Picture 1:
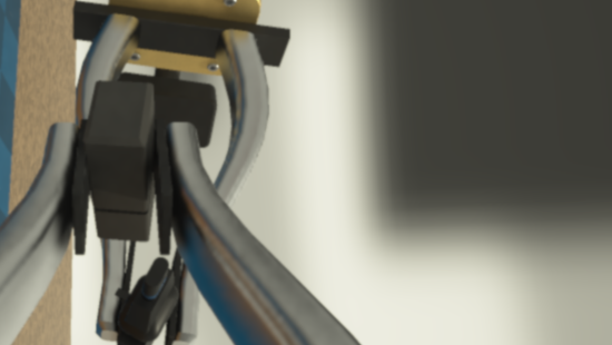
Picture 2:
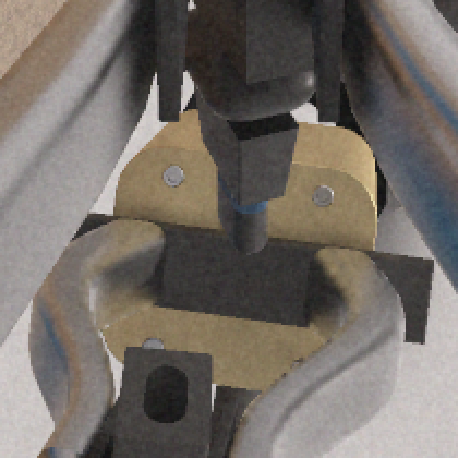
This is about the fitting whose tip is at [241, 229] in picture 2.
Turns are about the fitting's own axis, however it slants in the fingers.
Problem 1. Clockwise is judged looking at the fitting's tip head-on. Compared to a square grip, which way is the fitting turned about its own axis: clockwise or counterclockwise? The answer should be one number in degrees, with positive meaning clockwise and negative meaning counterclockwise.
21.0

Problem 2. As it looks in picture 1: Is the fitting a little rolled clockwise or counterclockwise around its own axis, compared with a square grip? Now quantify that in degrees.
21.0° clockwise

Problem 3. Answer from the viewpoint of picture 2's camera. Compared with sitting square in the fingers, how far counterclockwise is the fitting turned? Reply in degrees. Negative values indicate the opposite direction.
21.0

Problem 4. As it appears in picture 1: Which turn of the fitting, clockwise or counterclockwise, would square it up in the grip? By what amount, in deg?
21.0° counterclockwise
